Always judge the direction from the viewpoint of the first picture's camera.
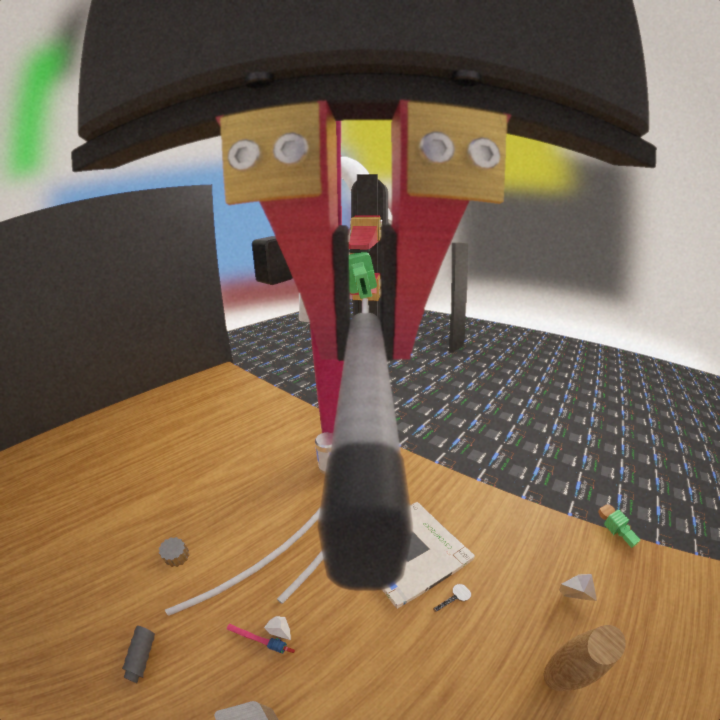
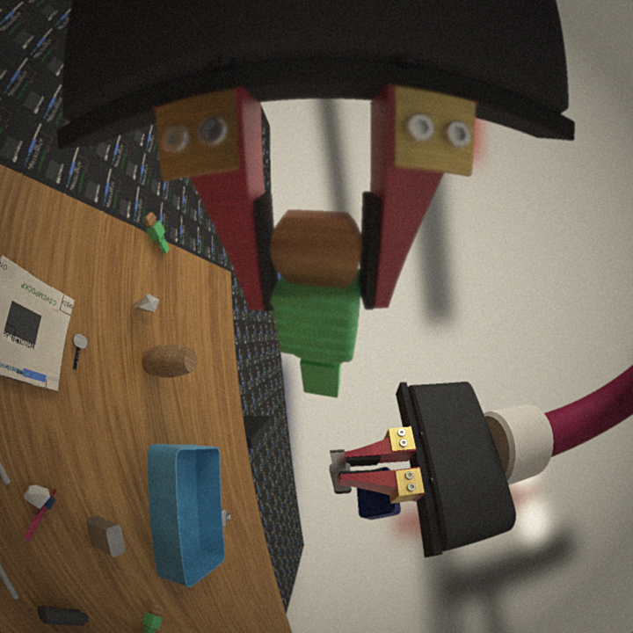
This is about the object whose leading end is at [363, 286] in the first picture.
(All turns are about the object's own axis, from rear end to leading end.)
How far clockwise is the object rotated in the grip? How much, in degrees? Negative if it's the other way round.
-13

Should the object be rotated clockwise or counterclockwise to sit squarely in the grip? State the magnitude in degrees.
Clockwise, 13°

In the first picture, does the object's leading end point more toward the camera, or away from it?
Toward
